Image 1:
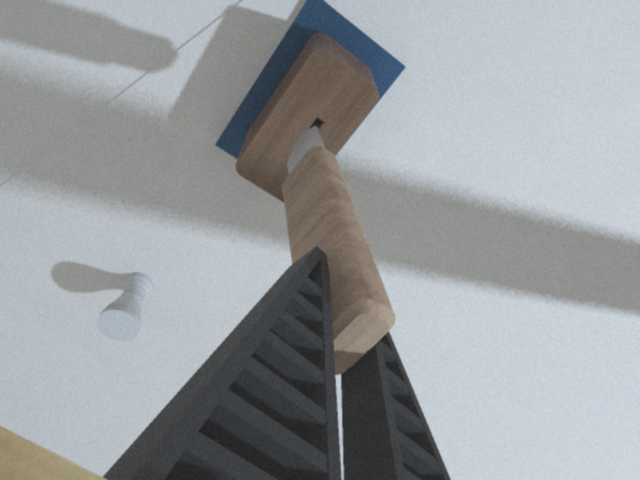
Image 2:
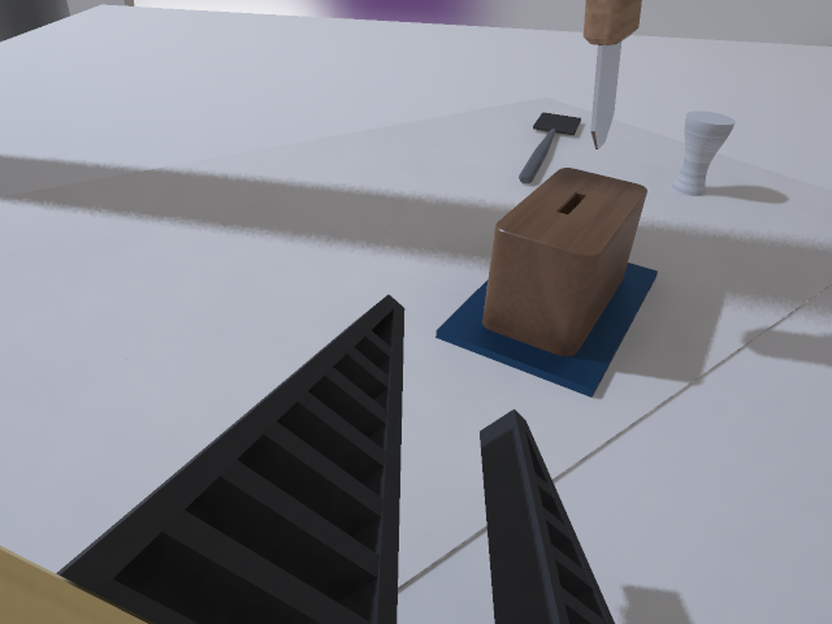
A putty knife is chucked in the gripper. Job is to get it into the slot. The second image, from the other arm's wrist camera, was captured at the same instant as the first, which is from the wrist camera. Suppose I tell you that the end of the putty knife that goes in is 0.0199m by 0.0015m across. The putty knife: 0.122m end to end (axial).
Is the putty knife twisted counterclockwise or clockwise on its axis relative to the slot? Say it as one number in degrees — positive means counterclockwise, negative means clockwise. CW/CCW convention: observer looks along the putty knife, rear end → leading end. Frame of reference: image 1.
-2
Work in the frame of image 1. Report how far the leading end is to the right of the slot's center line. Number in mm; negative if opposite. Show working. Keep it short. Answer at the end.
Leading end at (300, 138), slot at (306, 138)
Gap along the axis ≈ 25.0 mm
Pushed straight in, it lands at (302, 119)
Its miss has a component of 5.8 px left
Scale that way ≈ 2.1 px/mm
Offset = 5.8 / 2.1 = 2.8 mm
Answer: -2.8
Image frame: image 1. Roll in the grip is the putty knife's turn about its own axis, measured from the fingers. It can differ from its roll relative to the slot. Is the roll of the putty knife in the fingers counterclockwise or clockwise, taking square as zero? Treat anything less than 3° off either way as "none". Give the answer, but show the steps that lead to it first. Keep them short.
Across its leading end, its midline runs from (295, 145) to (305, 131)
Square in the fingers, that would run from (294, 144) to (307, 132)
So it's rolled about 11° counterclockwise
Answer: counterclockwise
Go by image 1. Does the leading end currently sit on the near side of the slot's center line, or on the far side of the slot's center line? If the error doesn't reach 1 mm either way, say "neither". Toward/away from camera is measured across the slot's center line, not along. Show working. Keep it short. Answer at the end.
Image 1: leading end at (300, 138), slot at (306, 138)
Image 2: leading end at (600, 145), slot at (572, 202)
Let g be the gap along the axis, d the offset away from image 1's camera, and s the offset to the right in image 1
s ≈ -2.8 mm
In image 1 it looks 0.3 mm out along the axis: 0.35 g + 0.94 d + 0.02 s = 0.3
In image 2 it looks 20.2 mm out along the axis: 0.93 g + 0.36 d - 0.11 s = 20.2
Solving: g = 24.8 mm, d = -8.9 mm
Answer: near side
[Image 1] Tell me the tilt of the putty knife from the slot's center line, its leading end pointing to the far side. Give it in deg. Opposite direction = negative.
0
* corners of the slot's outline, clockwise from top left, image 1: (316, 117), (323, 122), (296, 158), (290, 153)
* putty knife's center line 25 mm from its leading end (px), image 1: (306, 162)
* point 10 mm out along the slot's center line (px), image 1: (306, 146)
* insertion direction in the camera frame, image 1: [0.00, -0.54, 0.84]
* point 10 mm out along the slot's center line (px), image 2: (578, 177)
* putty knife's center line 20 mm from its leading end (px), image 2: (606, 85)
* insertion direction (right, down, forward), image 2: [-0.06, 0.82, 0.56]
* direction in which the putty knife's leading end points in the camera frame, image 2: [0.06, 0.83, 0.56]
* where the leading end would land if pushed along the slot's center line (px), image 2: (585, 213)
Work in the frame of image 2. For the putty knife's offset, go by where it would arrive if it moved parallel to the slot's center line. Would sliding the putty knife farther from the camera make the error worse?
No
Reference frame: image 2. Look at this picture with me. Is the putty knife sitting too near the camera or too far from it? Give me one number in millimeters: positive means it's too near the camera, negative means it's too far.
+7.8 mm
